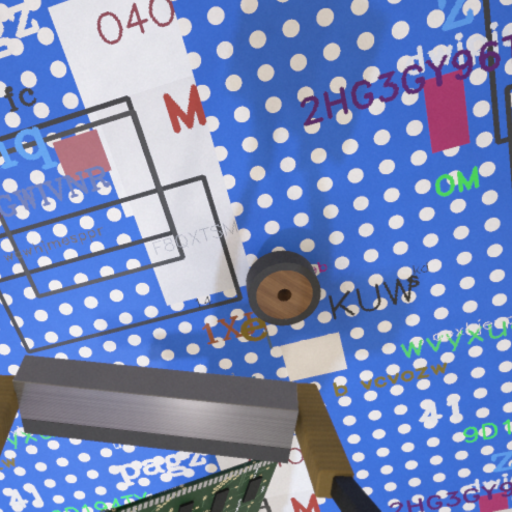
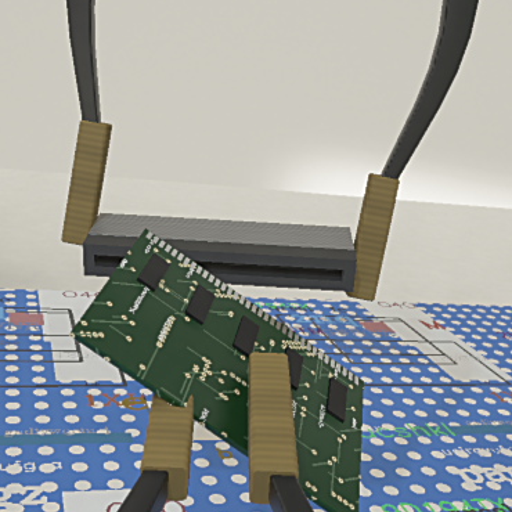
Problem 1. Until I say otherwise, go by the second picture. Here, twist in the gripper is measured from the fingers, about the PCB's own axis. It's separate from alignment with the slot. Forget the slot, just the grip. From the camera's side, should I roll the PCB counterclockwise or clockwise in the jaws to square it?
counterclockwise
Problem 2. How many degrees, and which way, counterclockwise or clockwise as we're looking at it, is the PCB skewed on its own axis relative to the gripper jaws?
32 degrees clockwise
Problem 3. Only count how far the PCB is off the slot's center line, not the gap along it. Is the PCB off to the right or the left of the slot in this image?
The right
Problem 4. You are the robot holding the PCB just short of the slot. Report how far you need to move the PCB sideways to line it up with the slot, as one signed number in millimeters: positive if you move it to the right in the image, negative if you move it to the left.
-11.4 mm
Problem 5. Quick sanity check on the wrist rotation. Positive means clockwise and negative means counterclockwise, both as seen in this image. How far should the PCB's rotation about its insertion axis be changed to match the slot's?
-32°
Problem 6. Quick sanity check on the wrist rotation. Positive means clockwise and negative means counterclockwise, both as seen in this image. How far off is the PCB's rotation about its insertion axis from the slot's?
32°
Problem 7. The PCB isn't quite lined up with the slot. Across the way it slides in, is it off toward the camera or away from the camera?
toward
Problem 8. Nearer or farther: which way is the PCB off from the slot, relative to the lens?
Nearer
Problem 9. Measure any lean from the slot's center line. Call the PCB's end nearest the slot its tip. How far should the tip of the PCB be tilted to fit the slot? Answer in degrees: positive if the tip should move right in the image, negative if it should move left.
-7°
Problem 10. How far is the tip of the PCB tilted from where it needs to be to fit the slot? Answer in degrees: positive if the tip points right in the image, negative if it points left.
+7°
